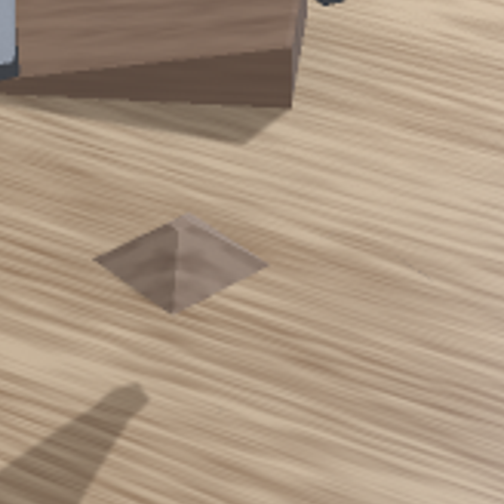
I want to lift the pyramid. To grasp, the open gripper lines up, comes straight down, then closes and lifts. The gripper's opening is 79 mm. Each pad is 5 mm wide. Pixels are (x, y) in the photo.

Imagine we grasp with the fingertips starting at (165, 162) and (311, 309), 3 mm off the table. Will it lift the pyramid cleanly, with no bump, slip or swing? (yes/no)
no
